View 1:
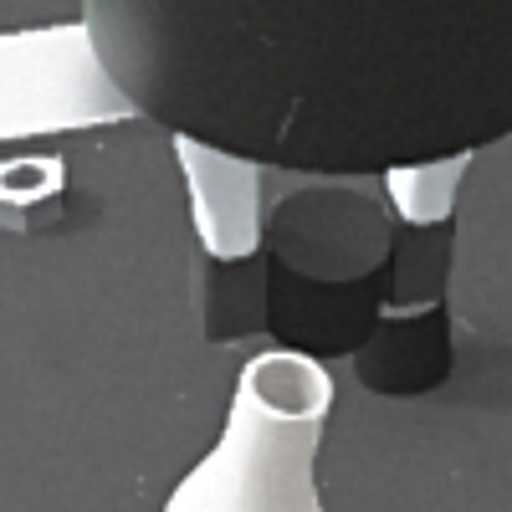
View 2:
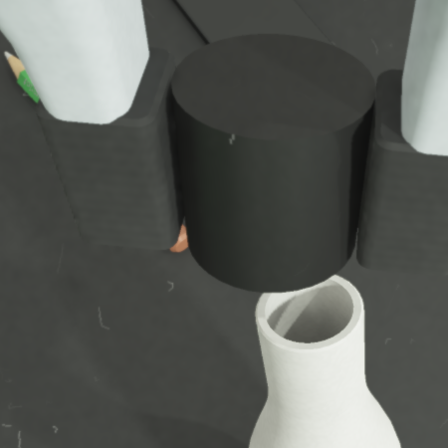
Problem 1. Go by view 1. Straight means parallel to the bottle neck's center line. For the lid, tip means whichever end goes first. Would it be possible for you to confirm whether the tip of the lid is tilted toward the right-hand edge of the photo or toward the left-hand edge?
It is tilted toward the right-hand edge.

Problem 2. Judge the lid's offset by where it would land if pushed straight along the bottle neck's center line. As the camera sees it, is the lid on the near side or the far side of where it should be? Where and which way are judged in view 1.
the far side

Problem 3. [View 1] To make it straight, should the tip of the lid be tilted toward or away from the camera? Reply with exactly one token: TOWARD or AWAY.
TOWARD

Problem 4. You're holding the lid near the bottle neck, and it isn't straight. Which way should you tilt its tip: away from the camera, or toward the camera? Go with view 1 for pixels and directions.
toward

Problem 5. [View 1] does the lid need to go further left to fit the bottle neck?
yes

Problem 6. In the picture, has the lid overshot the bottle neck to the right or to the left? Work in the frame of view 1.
It has overshot to the right.

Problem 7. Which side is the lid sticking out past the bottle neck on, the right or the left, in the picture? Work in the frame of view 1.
right
